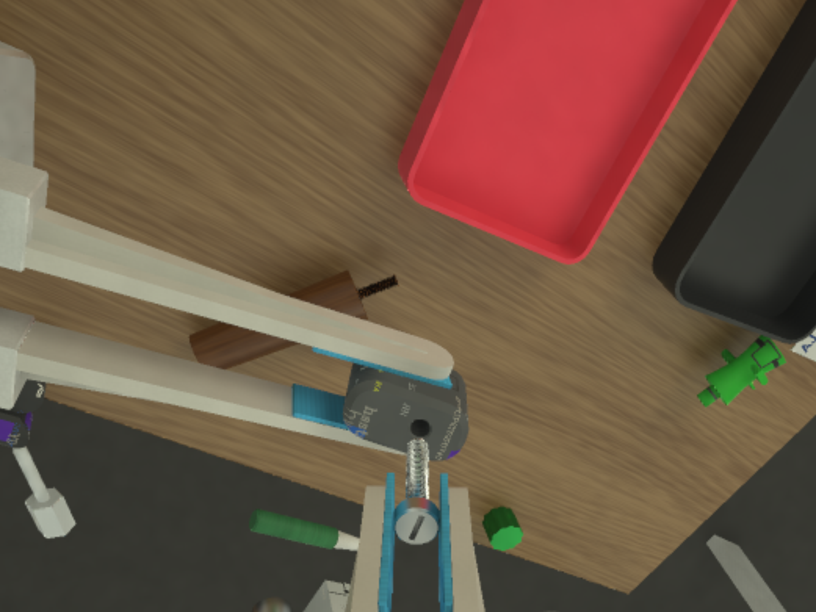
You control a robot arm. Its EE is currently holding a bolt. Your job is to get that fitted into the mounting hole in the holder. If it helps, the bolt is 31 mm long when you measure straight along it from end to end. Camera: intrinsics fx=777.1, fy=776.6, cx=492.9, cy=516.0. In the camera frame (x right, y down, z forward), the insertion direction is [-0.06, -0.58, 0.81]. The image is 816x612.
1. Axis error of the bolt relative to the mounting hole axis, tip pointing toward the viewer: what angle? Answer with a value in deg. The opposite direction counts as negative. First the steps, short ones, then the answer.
If it were straight, the bolt would be seen about 31° from end-on
It's seen about 32° from end-on
Its rear end leans 32 - 31 = 1° away from the viewer, so its tip points toward the viewer
Answer: +1

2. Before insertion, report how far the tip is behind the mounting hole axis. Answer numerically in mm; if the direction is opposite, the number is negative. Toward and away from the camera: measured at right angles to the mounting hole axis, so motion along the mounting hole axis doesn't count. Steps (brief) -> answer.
Tip at (417, 446), mounting hole at (420, 429)
Gap along the axis ≈ 26.8 mm
Pushed straight in, it lands at (419, 394)
Its miss has a component of 34.7 px toward the viewer
Scale that way ≈ 3.35 px/mm
Offset = 34.7 / 3.35 = 10.4 mm
Answer: -10.4
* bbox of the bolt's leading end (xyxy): [407, 437, 428, 455]
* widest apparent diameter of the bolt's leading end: 21 px
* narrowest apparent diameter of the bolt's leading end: 17 px
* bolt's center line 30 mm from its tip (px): (416, 525)
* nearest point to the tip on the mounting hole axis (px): (418, 483)
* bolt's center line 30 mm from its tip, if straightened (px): (414, 522)
